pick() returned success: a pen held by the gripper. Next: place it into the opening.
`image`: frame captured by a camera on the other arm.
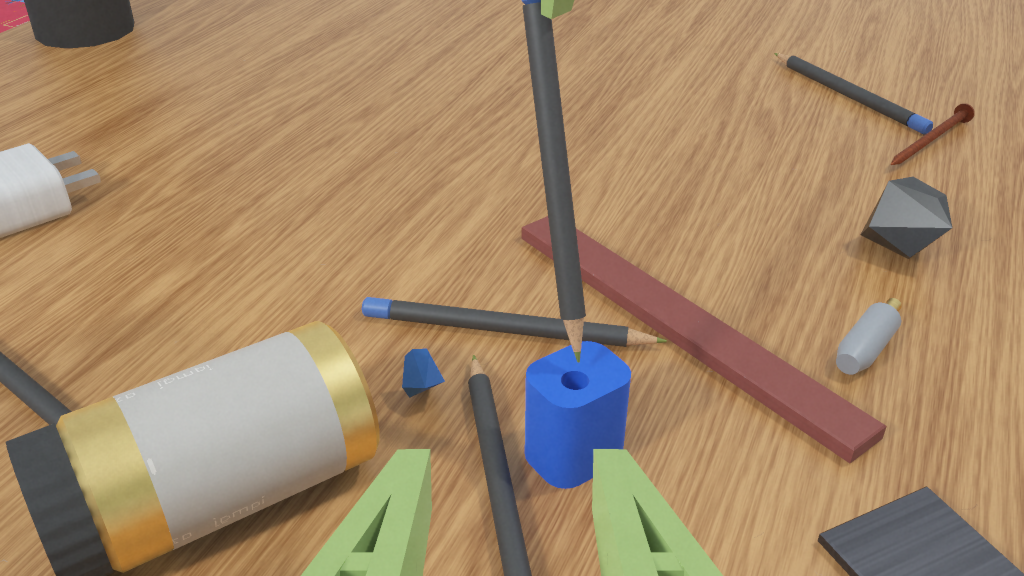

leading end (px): [578, 362]
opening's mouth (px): [575, 380]
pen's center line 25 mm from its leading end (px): [568, 278]
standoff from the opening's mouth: 4 mm
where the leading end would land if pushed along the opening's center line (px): [578, 372]
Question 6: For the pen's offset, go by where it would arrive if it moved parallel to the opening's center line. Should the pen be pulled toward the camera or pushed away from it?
pulled
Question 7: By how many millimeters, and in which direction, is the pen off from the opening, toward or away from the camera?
3 mm away from the camera
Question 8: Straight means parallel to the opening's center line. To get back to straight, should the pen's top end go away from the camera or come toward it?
Toward
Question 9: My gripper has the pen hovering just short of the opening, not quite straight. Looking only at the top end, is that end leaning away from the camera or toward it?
Away from the camera.
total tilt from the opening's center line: 24°
